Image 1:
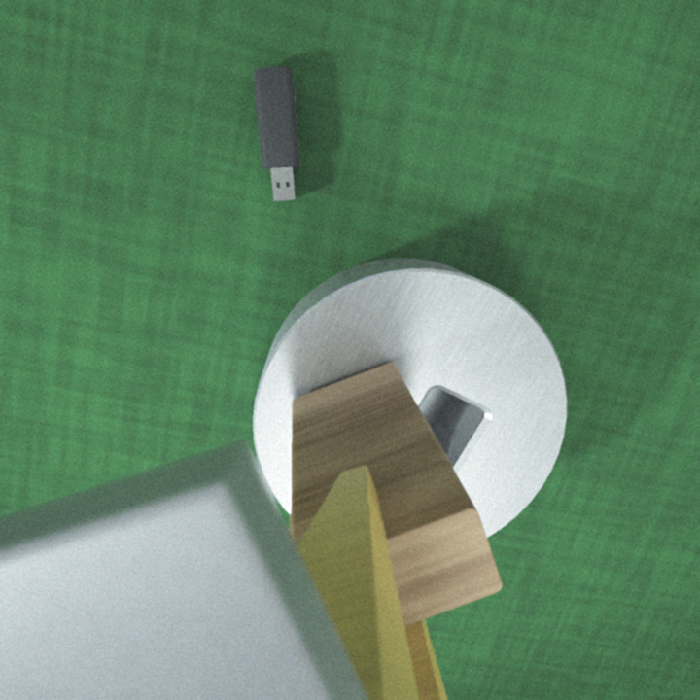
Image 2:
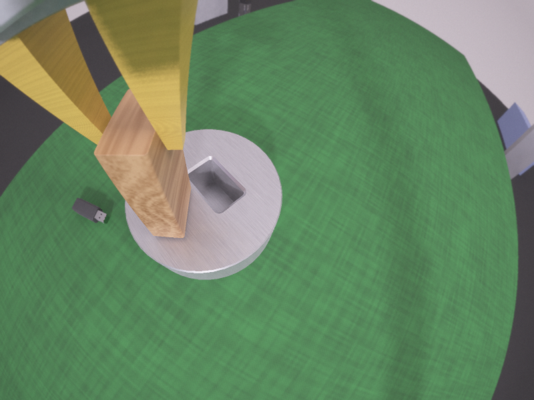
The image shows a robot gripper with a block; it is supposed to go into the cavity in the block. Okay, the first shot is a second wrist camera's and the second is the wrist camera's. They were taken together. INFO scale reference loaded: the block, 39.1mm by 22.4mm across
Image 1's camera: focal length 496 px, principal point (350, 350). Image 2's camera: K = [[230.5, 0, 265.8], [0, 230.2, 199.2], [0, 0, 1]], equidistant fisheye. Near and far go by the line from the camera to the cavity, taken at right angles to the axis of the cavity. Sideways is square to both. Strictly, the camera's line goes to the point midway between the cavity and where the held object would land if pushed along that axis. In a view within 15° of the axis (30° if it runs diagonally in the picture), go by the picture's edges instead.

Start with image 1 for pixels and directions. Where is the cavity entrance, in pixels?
(435, 446)

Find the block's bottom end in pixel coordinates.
(352, 407)

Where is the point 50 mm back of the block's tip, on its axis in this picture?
(373, 487)

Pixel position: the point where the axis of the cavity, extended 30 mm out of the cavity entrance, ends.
(456, 489)

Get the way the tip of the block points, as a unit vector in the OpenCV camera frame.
[-0.11, -0.31, 0.94]

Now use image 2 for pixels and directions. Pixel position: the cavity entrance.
(214, 182)

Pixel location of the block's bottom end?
(172, 209)

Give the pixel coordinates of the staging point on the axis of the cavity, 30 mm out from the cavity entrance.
(210, 157)

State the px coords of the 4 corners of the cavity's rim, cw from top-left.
(185, 174), (210, 157), (245, 192), (218, 212)

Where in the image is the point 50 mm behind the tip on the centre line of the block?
(153, 166)

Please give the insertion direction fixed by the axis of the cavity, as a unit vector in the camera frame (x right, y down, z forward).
[-0.11, 0.45, 0.89]

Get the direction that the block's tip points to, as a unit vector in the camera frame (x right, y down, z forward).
[-0.16, 0.47, 0.87]

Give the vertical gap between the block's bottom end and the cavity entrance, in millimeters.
2.4 mm

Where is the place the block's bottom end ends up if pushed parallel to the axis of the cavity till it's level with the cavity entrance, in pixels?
(172, 211)

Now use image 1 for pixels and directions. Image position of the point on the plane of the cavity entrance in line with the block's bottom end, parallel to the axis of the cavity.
(351, 404)

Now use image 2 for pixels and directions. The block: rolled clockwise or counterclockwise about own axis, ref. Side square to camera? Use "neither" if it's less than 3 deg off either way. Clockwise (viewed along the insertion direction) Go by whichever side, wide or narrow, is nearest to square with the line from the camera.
Clockwise

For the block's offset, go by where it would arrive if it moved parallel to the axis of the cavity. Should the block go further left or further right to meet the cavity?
right

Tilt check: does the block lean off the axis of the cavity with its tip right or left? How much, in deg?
Left, 3 deg

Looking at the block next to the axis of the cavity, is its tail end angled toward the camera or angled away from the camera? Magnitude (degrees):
0 deg

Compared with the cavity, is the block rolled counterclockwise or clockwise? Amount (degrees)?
Clockwise, 43 deg

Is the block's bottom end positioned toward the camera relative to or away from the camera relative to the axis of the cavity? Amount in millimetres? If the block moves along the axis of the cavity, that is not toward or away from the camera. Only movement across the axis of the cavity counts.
Toward, 9.9 mm

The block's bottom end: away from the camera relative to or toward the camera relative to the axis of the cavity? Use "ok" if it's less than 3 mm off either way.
Toward

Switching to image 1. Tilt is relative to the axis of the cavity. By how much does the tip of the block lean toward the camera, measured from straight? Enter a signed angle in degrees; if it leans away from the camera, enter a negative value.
3°

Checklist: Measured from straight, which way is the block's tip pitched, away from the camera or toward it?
The tip is pitched 3° toward the camera.
